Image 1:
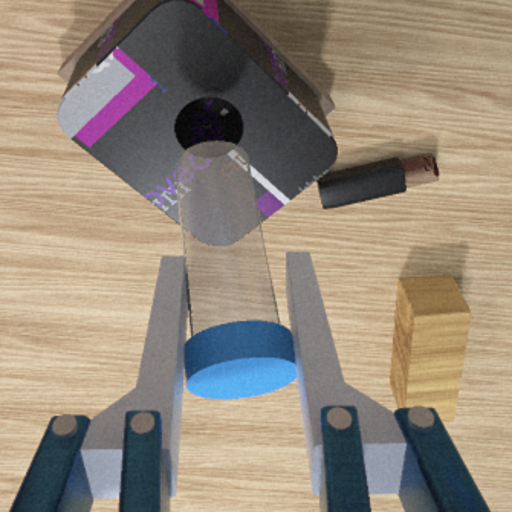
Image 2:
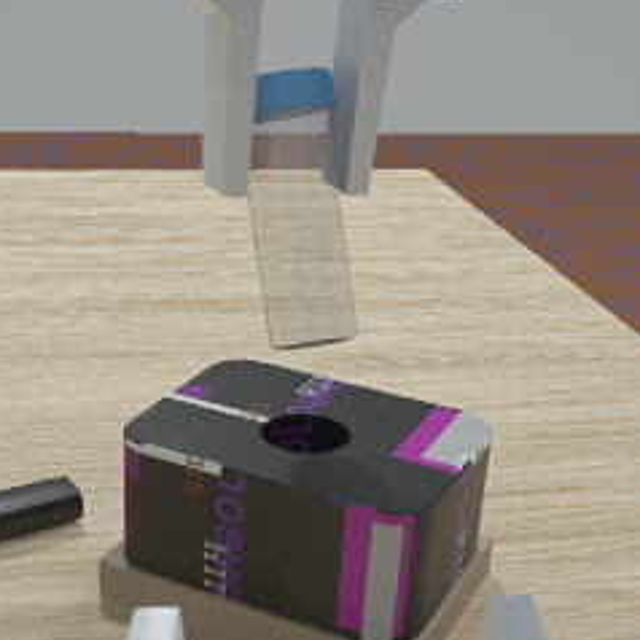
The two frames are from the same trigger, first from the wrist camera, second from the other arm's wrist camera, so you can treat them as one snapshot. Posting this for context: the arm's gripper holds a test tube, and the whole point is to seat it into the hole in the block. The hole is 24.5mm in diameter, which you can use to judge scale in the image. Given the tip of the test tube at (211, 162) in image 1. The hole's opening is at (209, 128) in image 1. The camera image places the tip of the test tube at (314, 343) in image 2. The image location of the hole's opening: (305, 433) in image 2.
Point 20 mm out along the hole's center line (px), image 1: (210, 157)
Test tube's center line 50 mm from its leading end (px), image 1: (233, 312)
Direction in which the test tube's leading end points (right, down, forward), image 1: [-0.11, -0.76, 0.64]
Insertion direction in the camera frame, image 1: [-0.02, -0.50, 0.87]
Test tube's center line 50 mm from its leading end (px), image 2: (286, 148)
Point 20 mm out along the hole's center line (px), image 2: (309, 364)
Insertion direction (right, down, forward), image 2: [-0.05, 0.91, 0.41]
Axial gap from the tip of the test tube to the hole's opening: 26.8 mm
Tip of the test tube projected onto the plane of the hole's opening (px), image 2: (308, 436)
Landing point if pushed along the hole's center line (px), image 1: (209, 122)
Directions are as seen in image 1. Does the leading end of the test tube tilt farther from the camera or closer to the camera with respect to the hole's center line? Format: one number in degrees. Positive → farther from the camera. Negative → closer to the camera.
-21
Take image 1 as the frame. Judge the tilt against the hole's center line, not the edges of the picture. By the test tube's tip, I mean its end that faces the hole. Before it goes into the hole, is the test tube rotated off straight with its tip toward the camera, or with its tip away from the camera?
It's rotated with its tip toward the camera.
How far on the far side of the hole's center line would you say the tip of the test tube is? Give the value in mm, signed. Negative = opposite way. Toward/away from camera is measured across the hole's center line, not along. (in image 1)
-2.2
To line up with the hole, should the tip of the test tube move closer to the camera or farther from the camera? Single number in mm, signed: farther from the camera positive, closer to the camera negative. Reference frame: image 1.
+2.2
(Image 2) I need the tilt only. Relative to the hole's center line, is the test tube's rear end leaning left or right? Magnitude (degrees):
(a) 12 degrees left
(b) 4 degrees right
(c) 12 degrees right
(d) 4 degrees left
a
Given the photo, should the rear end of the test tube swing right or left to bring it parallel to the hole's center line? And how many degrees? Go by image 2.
Right, 12 degrees
